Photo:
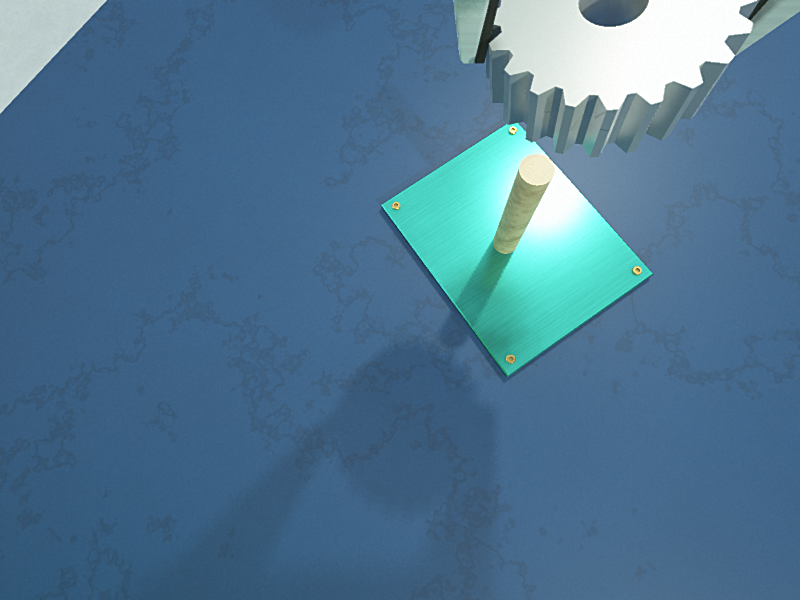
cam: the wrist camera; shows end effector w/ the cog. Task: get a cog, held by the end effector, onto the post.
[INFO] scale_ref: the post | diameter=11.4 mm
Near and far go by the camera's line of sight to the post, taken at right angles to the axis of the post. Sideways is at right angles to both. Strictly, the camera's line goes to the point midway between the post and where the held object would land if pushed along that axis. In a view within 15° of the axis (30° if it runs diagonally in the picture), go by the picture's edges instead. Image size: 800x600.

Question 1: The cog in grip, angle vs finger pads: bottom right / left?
right
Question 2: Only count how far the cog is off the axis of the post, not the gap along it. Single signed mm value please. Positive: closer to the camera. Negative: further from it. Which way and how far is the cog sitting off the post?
-2.8
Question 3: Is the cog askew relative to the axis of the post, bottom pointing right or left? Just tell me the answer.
right
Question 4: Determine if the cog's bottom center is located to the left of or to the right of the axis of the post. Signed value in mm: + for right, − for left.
2.4
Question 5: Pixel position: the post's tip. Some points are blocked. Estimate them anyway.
(536, 169)
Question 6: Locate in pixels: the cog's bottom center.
(595, 61)
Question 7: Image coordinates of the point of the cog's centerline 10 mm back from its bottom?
(606, 24)
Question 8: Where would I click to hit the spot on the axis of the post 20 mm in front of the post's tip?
(553, 130)
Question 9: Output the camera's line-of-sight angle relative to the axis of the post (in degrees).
33
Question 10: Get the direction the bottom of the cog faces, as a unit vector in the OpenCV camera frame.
[0.21, 0.25, 0.95]
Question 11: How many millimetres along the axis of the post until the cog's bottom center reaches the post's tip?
42.6 mm
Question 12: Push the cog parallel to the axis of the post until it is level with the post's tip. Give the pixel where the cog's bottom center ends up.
(547, 164)
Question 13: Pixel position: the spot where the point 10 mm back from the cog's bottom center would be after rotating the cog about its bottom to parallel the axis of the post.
(613, 23)
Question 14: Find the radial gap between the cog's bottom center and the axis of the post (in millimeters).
3.7
